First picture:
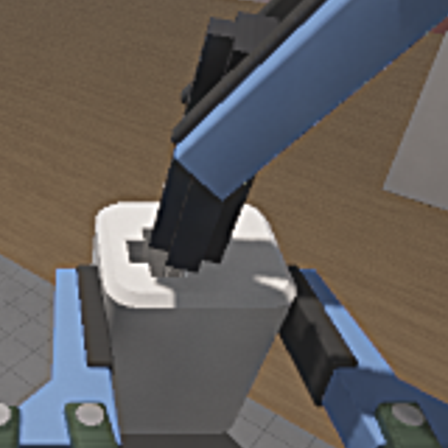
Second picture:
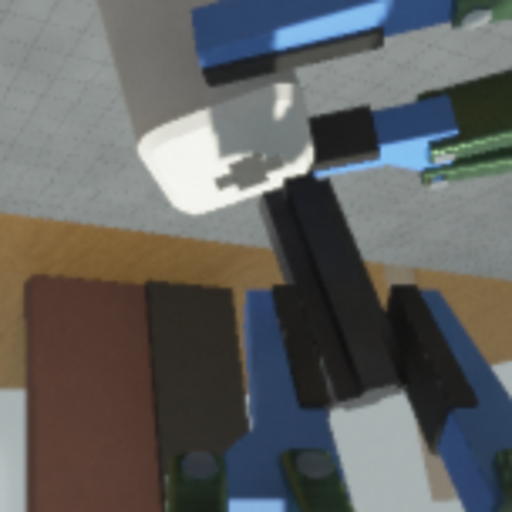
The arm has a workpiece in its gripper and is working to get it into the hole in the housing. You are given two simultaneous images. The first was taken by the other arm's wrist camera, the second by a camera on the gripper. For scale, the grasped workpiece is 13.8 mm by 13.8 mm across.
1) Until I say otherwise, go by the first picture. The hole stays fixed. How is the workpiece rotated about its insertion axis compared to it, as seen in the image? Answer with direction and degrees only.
clockwise 17 degrees

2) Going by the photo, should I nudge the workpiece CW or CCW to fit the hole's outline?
Nudge it 17° CCW.

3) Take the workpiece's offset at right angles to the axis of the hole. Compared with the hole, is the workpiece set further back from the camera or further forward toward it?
Further forward

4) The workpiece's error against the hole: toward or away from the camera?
Toward

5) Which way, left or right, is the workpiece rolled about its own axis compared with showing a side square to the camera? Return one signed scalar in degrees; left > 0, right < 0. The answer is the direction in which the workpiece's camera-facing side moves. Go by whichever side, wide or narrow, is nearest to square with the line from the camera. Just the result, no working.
-6

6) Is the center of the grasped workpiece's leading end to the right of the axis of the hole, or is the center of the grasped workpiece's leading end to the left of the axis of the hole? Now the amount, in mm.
right, 4 mm
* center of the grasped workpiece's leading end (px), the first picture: [185, 245]
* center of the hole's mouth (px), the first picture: [162, 250]
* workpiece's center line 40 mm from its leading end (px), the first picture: [250, 52]
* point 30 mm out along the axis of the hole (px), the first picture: [189, 130]
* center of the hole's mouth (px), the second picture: [249, 173]
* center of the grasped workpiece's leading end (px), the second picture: [292, 192]
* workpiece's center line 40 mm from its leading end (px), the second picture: [365, 381]
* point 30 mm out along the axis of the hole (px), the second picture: [295, 305]
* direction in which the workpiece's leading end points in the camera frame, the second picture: [-0.23, -0.87, 0.44]
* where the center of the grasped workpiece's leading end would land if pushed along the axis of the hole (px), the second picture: [280, 158]
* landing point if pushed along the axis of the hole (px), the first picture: [177, 274]

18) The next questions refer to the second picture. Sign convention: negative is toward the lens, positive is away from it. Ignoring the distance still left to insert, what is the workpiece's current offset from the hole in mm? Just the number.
-2

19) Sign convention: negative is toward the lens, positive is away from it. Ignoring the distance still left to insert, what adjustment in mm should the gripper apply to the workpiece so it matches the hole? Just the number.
2
